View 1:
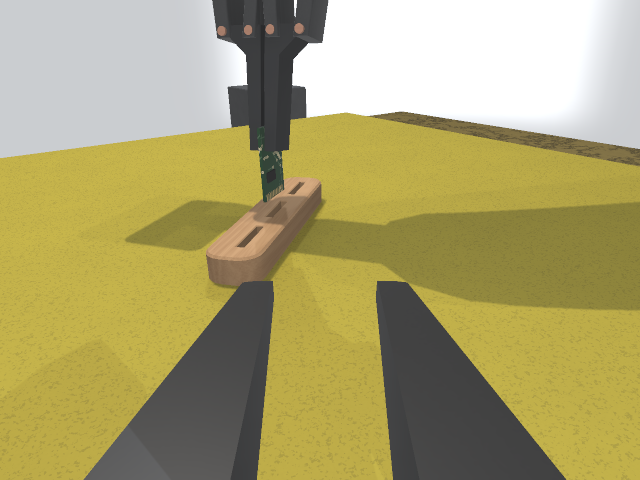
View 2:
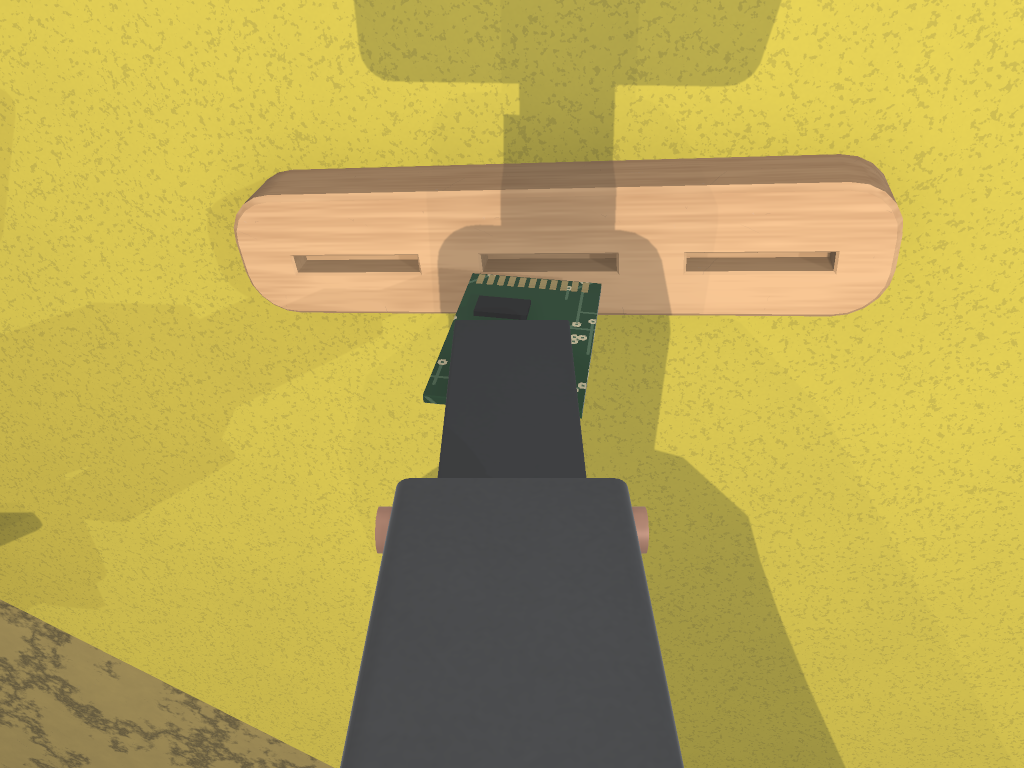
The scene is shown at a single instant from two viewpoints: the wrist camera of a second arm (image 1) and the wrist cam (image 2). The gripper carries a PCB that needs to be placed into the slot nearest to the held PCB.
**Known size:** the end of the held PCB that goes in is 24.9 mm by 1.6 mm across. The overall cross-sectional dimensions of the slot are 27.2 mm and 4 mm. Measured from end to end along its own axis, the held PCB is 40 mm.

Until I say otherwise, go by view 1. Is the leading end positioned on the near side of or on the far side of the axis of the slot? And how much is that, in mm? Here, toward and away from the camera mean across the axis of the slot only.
near side, 0.8 mm
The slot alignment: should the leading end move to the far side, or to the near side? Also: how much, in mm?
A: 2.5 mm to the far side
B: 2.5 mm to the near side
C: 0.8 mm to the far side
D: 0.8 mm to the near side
C
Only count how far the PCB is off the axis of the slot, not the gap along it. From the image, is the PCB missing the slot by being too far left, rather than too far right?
Yes
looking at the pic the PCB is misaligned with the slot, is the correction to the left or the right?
to the right
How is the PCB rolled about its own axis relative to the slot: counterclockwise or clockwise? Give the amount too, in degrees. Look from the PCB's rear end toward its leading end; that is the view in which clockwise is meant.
clockwise, 6°
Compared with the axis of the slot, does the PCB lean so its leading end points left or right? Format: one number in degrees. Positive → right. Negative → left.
1
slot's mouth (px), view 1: (276, 208)
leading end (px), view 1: (274, 195)
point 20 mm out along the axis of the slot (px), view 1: (274, 174)
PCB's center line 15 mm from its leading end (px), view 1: (272, 169)
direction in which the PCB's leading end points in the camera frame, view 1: [0.03, 0.92, 0.40]
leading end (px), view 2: (536, 281)
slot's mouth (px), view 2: (547, 264)
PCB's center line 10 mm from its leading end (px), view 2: (529, 308)
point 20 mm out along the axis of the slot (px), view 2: (532, 318)
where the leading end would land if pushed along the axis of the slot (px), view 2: (542, 261)
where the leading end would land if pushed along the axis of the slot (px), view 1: (275, 208)
